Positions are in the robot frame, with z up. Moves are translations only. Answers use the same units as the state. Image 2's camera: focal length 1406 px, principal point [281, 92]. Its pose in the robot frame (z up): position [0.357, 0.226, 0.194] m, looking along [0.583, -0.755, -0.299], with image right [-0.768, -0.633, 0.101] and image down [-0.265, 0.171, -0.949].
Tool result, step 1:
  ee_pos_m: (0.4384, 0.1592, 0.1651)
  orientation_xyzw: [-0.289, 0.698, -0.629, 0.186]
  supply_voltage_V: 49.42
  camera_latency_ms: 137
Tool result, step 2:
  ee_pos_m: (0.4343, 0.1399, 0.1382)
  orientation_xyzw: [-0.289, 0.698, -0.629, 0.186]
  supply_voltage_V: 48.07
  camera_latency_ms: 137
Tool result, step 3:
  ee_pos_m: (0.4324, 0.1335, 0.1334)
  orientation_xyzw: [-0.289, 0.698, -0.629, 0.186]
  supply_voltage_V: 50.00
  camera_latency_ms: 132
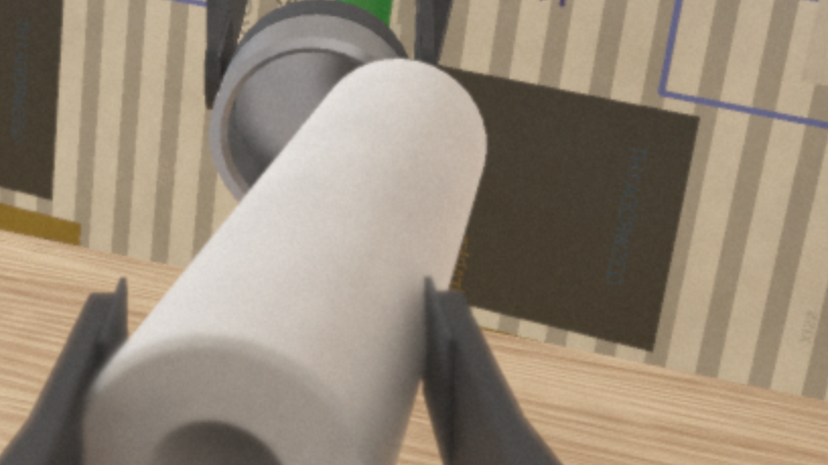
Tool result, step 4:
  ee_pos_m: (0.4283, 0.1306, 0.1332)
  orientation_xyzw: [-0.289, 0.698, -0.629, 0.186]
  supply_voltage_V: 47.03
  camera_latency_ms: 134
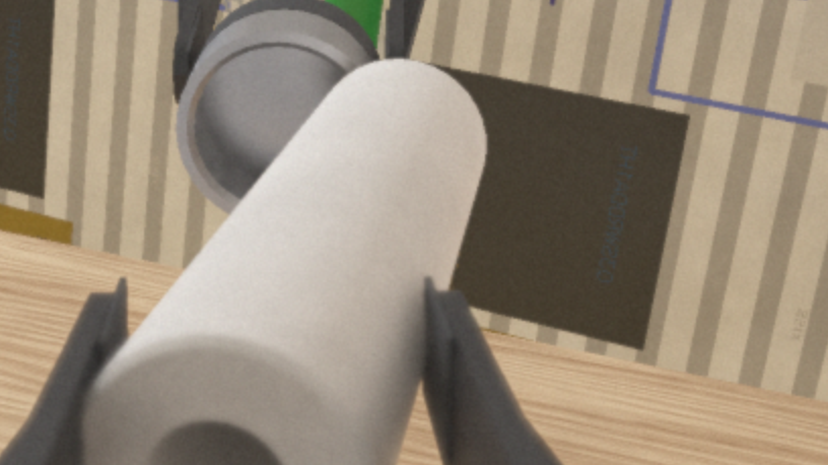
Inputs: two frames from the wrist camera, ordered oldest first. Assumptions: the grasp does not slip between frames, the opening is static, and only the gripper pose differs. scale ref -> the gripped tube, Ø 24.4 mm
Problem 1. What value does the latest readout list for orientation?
[-0.289, 0.698, -0.629, 0.186]
